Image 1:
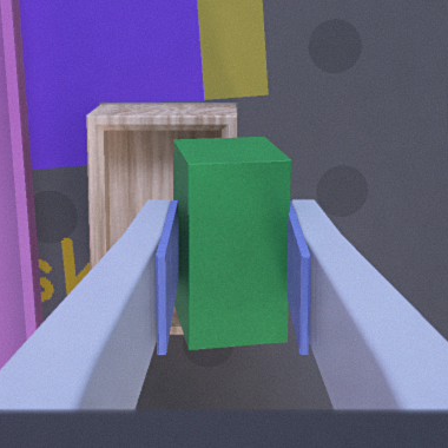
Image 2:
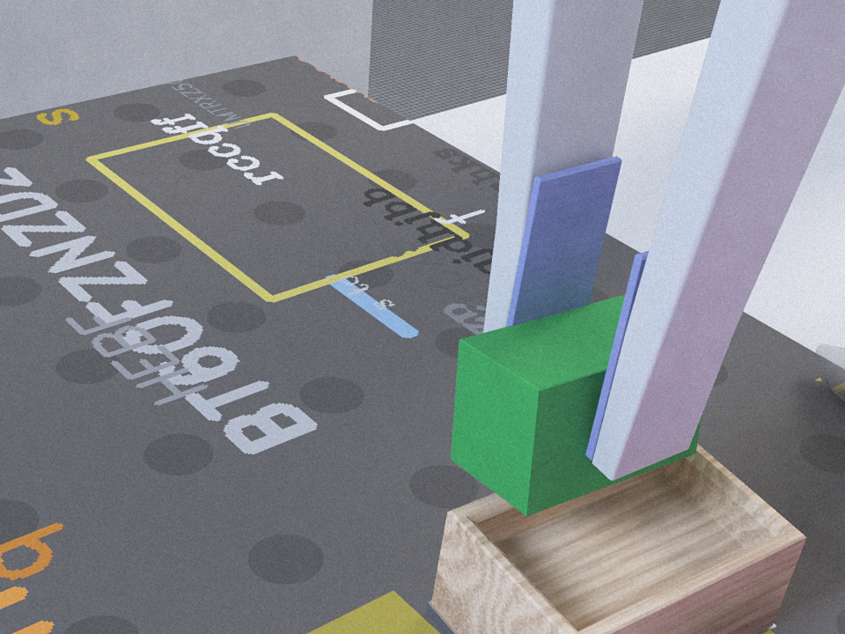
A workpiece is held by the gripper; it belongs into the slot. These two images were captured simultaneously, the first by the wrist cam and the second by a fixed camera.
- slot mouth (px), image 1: (162,227)
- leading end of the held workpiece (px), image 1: (218,221)
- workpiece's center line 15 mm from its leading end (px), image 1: (231,243)
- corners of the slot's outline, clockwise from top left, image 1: (102,131), (221,131), (221,320), (106,320)
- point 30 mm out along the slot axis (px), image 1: (151,267)
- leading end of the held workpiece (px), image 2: (574,457)
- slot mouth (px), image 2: (629,523)
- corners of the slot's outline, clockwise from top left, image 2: (477,516), (671,437), (778,529), (579,624)
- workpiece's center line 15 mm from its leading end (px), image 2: (583,380)
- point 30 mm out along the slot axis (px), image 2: (668,385)
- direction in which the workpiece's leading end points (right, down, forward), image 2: [-0.05, 0.90, 0.42]
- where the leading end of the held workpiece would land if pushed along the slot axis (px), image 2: (568,482)
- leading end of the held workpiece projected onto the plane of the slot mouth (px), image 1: (218,215)
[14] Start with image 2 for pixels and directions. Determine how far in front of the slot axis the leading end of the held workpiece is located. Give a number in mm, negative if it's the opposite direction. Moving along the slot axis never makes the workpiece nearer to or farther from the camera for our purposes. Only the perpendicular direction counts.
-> -6.0
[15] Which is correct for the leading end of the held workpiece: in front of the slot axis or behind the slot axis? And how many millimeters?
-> behind, 6.0 mm
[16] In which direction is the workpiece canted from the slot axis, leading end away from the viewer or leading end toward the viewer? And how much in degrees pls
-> toward, 9.1 degrees
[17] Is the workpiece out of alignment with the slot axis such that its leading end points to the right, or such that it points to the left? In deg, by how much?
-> right, 6.4 degrees
